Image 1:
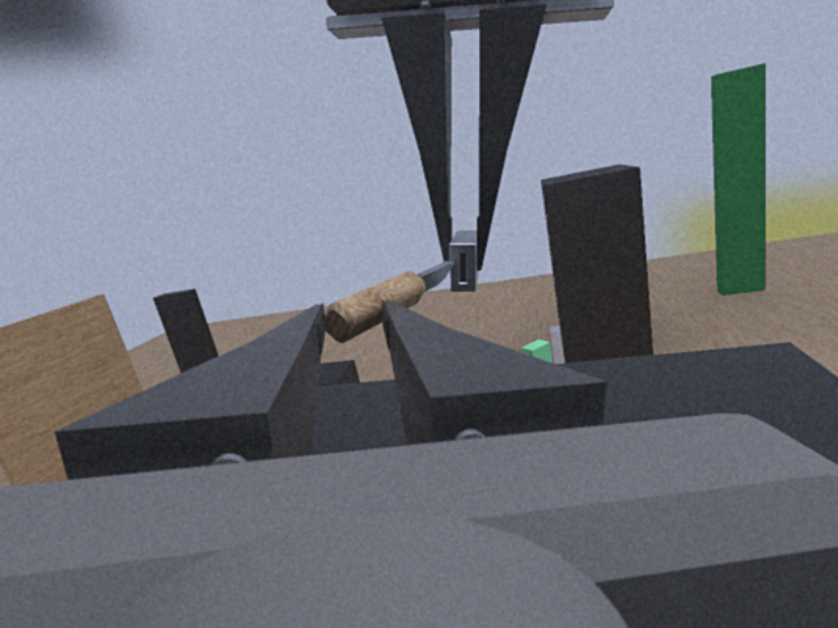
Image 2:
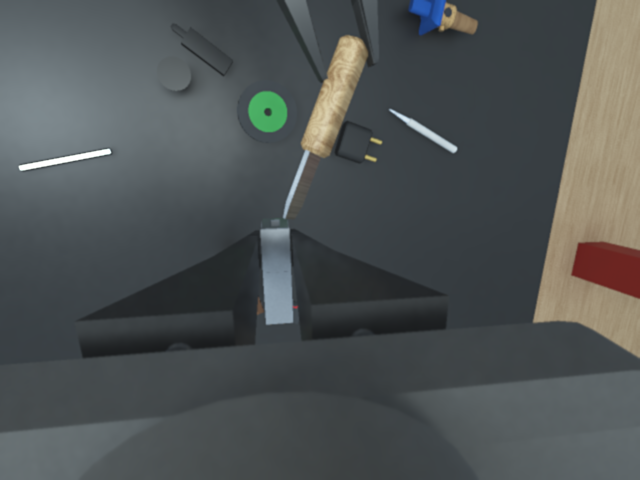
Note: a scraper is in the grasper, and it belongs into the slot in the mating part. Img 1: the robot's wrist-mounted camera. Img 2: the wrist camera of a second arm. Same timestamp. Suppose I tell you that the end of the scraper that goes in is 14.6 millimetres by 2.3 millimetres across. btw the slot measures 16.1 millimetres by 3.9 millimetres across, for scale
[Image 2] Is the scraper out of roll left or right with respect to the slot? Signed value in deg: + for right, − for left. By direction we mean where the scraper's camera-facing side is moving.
-31
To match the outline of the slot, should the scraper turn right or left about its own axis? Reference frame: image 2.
right
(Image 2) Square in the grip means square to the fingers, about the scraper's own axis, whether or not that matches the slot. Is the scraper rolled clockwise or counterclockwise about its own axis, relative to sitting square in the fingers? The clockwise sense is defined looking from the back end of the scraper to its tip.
clockwise
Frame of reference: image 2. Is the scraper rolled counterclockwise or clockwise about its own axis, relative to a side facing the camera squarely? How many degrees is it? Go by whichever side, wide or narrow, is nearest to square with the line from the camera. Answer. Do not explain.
clockwise, 26 degrees
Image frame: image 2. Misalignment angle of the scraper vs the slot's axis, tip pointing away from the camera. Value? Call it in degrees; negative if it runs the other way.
-2
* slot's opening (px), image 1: (462, 268)
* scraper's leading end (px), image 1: (448, 270)
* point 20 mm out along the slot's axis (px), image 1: (460, 276)
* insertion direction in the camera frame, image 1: [0.15, -0.30, 0.94]
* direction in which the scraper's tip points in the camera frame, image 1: [0.52, -0.30, 0.80]
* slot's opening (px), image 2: (274, 222)
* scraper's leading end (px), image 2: (288, 218)
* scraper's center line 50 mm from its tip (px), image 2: (324, 124)
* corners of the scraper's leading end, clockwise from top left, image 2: (283, 217), (292, 218), (294, 219), (285, 218)
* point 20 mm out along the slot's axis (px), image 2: (272, 183)
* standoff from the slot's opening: 0.2 cm
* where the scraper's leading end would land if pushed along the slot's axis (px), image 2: (289, 222)
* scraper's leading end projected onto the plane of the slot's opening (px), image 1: (449, 269)
